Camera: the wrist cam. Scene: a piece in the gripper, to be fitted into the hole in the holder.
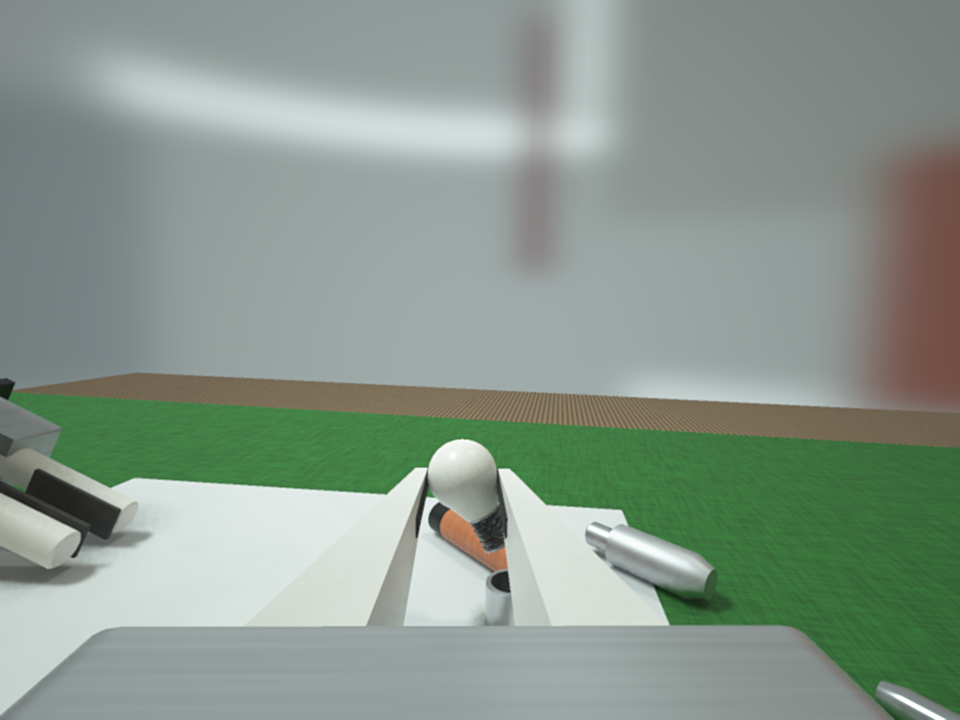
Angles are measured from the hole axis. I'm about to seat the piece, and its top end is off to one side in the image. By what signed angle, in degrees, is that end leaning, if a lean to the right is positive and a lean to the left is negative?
-30.5°
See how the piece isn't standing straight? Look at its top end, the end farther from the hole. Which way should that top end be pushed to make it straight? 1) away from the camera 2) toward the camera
2
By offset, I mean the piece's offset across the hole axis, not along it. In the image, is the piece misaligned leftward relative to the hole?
Yes
